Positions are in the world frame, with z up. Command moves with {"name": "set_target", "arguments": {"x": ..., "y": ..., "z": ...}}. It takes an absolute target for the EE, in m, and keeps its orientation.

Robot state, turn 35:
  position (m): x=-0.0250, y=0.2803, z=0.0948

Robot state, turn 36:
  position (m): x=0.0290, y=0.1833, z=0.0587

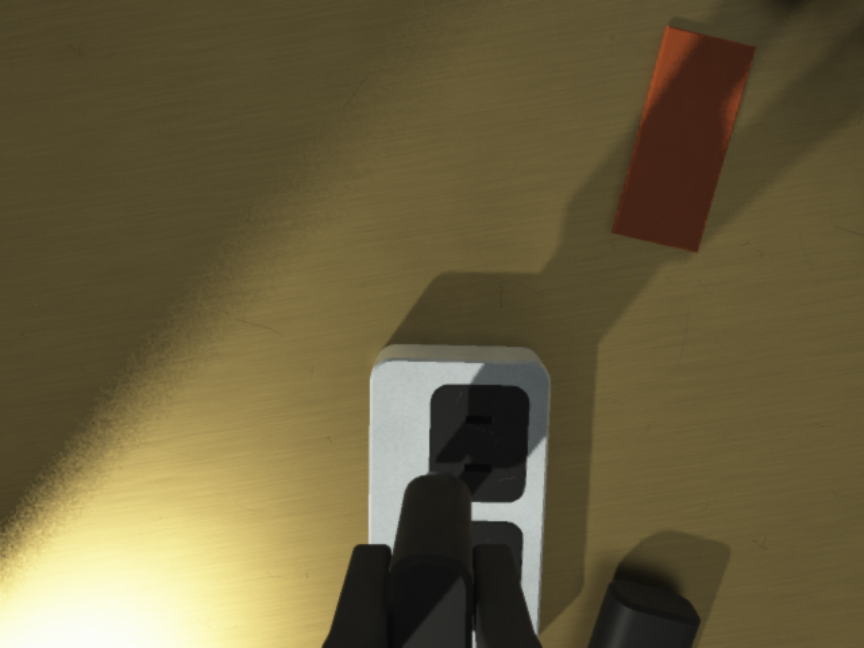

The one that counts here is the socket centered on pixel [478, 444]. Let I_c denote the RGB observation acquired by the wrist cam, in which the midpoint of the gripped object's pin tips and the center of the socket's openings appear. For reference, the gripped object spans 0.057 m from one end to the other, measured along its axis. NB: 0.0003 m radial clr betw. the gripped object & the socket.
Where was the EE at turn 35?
x=-0.0250, y=0.2803, z=0.0948
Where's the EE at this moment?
x=0.0290, y=0.1833, z=0.0587
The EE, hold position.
{"name": "set_target", "arguments": {"x": 0.0290, "y": 0.1833, "z": 0.0587}}
